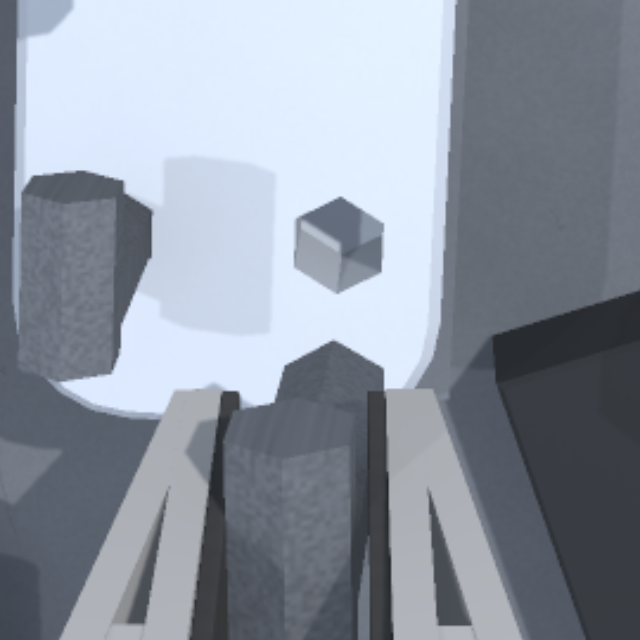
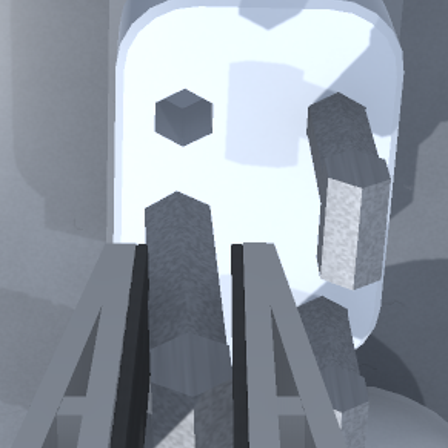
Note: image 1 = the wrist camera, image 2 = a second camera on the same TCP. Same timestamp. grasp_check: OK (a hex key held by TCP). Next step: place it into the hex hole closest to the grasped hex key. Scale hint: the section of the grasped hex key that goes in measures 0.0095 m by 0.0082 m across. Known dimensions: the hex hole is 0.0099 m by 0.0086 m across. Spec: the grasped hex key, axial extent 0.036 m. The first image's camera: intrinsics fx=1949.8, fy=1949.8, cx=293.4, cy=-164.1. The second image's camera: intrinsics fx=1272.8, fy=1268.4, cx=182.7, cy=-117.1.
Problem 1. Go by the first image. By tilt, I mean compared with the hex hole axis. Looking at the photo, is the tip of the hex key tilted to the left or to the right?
To the right.
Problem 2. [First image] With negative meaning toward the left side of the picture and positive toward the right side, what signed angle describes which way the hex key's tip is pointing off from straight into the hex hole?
+2°
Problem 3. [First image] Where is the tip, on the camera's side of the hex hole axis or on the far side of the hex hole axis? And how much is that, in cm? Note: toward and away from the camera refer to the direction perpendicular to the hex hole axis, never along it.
far side, 0.2 cm
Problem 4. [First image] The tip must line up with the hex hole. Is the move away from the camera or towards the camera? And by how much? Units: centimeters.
towards, 0.2 cm
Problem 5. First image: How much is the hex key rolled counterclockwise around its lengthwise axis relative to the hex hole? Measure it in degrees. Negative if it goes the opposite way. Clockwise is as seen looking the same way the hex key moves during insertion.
3
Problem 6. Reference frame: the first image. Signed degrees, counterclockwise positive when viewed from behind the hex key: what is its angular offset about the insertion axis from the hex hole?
+3
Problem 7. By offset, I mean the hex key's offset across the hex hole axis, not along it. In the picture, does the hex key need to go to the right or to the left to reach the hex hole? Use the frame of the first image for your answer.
It needs to go to the left.
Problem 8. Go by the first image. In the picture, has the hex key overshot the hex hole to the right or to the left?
It has overshot to the right.
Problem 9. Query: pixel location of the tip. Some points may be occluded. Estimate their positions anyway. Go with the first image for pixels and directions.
[335, 391]
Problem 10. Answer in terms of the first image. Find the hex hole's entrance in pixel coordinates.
[338, 245]
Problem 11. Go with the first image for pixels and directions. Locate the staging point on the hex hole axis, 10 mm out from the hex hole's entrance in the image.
[333, 282]
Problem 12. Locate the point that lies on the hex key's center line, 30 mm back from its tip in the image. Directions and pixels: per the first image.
[295, 573]
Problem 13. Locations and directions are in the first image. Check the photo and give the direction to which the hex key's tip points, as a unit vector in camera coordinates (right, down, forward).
[0.11, -0.13, 0.99]
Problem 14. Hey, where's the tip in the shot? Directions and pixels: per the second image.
[177, 220]
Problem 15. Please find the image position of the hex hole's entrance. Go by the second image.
[183, 117]
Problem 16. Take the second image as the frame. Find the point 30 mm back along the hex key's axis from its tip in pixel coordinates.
[190, 389]
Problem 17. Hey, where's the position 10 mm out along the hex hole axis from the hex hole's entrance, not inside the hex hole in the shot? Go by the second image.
[184, 154]
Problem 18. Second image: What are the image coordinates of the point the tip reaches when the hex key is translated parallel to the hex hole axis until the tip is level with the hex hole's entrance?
[176, 104]
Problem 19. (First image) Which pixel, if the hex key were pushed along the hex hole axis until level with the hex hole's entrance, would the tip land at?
[349, 268]
